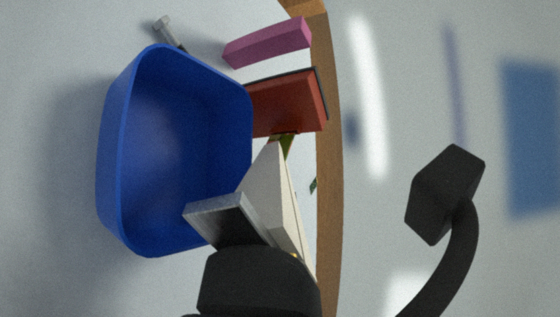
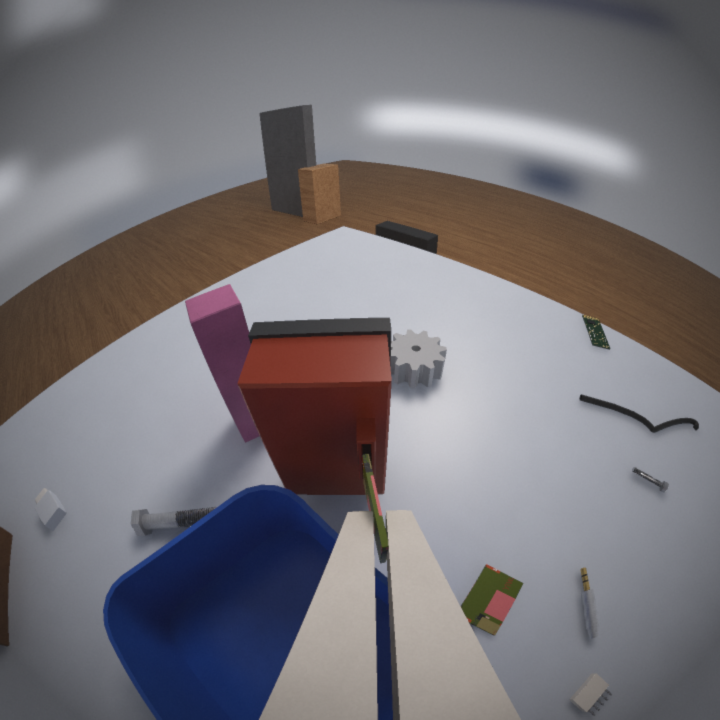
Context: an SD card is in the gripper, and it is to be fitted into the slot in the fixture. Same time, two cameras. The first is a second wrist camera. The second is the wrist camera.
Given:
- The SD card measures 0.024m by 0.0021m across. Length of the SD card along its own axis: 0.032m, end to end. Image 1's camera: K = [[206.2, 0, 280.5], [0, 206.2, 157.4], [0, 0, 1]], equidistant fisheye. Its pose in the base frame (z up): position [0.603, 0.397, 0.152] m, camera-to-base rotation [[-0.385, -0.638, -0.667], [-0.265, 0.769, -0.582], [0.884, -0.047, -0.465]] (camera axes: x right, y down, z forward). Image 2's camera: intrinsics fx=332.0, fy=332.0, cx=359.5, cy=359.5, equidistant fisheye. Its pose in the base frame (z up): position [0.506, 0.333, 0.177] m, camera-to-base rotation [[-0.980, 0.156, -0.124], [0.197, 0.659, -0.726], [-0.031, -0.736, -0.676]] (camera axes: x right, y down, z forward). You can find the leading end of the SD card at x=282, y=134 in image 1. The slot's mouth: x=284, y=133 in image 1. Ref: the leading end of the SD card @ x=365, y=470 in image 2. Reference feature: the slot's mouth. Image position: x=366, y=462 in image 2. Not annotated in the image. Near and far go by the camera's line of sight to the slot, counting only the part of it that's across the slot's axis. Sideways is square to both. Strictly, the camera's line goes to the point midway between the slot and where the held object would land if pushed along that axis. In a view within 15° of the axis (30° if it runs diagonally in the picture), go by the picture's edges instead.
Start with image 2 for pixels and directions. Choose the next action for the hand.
Swing the SD card's back end 10 deg to the left, pivoting on its leading end. Then push it straight in.
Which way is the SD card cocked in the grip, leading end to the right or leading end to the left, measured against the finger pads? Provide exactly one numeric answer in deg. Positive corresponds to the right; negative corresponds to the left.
-10
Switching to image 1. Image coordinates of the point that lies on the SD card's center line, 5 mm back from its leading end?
x=280, y=138
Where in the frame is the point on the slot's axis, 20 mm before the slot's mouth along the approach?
x=276, y=146
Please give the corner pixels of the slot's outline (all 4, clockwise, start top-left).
x=270, y=133, x=296, y=130, x=297, y=133, x=272, y=136
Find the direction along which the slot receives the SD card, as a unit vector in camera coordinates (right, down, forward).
[0.33, -0.63, 0.70]
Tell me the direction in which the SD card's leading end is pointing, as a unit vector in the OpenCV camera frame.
[0.29, -0.75, 0.59]
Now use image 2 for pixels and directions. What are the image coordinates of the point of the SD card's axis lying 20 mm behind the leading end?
x=376, y=522
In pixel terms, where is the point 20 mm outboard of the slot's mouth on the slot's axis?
x=367, y=514
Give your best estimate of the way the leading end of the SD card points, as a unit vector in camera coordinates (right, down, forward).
[-0.17, -0.68, 0.72]
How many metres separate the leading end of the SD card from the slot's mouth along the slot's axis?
0.003 m
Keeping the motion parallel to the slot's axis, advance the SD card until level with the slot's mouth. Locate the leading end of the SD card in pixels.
x=365, y=463
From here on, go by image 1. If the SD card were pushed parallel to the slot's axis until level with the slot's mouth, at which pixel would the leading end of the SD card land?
x=283, y=132
